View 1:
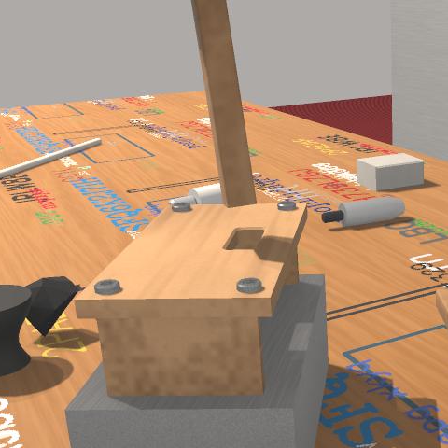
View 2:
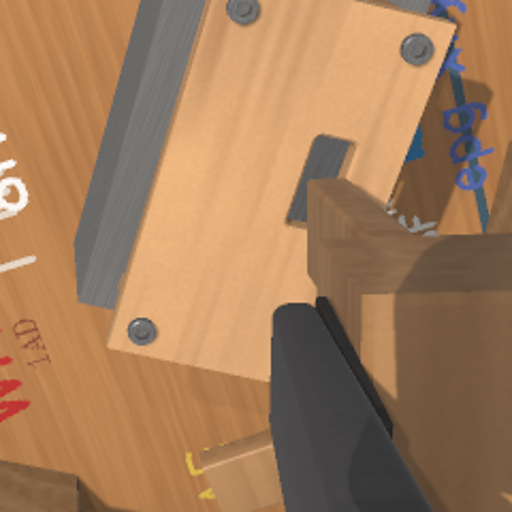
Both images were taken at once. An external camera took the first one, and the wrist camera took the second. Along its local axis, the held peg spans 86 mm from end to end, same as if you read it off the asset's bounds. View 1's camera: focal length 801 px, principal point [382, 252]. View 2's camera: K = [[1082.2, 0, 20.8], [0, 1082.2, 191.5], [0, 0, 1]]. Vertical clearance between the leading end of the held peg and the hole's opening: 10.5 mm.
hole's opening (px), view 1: [245, 237]
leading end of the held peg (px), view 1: [239, 203]
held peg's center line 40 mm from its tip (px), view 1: [215, 45]
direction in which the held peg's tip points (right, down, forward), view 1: [0.13, 0.98, 0.15]
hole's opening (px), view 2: [321, 186]
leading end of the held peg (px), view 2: [328, 228]
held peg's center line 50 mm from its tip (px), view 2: [400, 311]
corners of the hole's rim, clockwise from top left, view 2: [317, 135], [359, 144], [325, 235], [285, 226]
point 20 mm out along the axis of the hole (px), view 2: [350, 230]
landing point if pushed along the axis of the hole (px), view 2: [314, 205]
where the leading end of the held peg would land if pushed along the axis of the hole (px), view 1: [242, 242]

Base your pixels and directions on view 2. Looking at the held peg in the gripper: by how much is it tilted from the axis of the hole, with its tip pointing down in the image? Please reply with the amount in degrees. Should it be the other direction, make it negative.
11.2

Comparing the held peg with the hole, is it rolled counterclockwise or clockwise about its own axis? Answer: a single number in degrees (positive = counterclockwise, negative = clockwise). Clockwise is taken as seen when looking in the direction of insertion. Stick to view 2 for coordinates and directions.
16.6

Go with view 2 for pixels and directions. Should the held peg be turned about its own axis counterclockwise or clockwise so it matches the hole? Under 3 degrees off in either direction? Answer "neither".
clockwise

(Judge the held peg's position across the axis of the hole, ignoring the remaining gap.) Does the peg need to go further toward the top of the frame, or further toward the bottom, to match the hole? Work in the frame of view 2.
Further toward the top

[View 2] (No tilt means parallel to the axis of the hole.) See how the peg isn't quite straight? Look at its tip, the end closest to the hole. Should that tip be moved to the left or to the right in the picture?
Left

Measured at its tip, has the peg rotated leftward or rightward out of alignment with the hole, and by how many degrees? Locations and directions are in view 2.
Rightward, 4.0°

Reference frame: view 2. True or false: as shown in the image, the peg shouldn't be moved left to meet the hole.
True

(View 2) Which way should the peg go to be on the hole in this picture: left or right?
right
